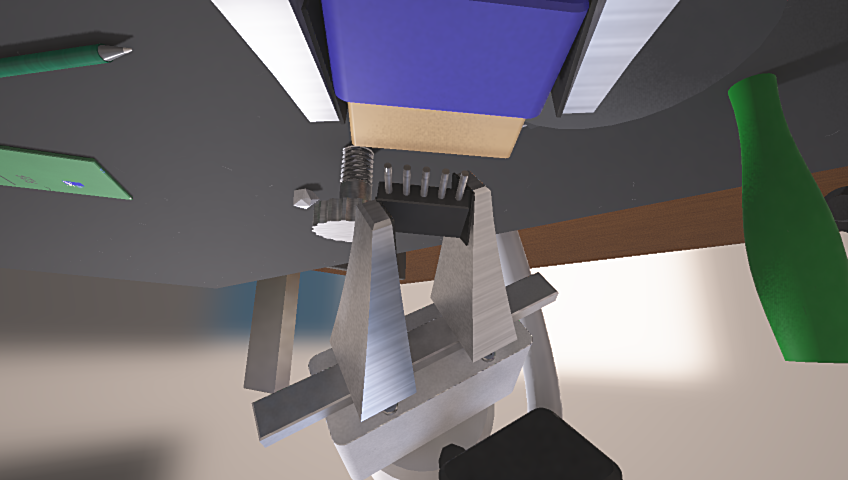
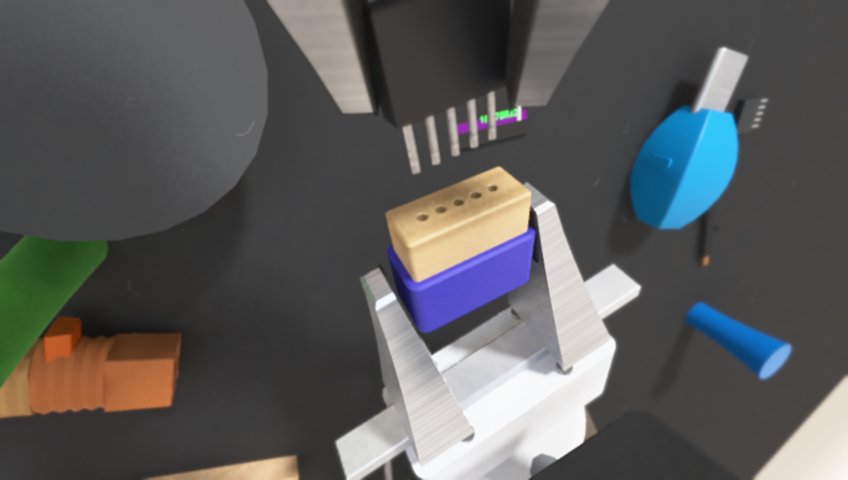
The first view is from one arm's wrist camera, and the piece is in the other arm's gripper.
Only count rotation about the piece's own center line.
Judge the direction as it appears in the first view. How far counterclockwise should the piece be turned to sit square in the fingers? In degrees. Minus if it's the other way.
+30

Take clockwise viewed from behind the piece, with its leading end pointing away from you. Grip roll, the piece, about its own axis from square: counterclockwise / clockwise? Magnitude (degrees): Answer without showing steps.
Counterclockwise, 30°

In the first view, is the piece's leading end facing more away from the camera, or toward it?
Toward

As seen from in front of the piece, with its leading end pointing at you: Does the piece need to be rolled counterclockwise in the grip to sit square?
Yes
